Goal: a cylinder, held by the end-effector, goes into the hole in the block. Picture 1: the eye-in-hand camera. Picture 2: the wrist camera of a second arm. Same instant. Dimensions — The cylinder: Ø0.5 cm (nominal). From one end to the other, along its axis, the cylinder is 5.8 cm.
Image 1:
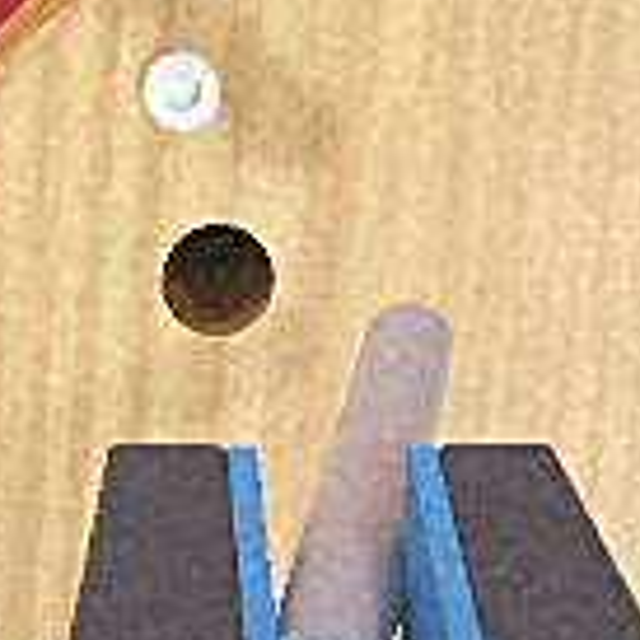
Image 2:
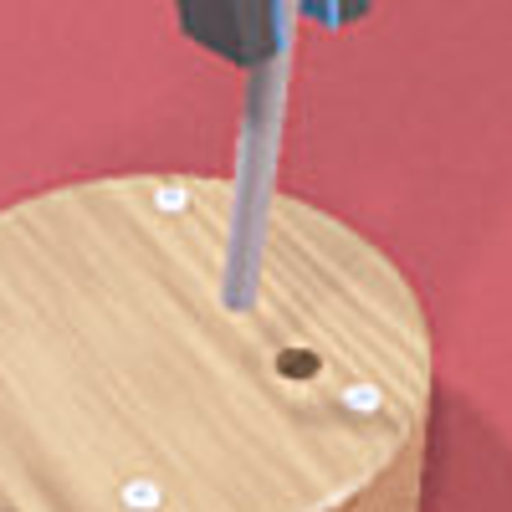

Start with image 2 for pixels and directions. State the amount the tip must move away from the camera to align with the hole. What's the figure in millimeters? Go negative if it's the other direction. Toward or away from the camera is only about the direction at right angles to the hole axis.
5

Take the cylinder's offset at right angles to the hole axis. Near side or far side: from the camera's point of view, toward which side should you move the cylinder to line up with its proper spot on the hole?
Far side

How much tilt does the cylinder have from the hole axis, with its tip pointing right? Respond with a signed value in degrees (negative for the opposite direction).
-5

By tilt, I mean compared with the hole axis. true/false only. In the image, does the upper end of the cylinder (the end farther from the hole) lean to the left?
false

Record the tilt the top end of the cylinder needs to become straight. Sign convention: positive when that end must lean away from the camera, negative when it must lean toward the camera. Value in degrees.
-7°

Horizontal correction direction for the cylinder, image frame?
right

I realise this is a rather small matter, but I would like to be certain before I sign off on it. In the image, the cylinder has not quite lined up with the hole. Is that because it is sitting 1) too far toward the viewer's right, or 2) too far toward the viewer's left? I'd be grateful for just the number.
2
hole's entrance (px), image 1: (217, 280)
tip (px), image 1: (408, 346)
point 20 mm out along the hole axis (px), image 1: (232, 345)
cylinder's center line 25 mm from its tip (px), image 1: (377, 467)
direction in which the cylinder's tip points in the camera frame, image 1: [0.15, -0.29, 0.94]
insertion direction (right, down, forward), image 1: [0.00, -0.25, 0.97]
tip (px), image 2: (238, 301)
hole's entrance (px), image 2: (297, 363)
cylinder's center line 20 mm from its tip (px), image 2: (255, 171)
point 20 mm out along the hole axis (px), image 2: (302, 253)
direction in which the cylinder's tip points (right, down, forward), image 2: [-0.06, 0.78, 0.62]
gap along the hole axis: 16 mm
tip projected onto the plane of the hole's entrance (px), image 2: (236, 389)
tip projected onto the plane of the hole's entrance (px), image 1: (384, 294)

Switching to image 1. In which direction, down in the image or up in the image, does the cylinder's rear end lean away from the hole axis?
down

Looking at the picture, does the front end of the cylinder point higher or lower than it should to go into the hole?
higher

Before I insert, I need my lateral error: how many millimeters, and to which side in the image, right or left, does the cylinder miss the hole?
10 mm, right

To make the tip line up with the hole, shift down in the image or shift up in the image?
up

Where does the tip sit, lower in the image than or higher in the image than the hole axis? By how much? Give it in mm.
1 mm lower
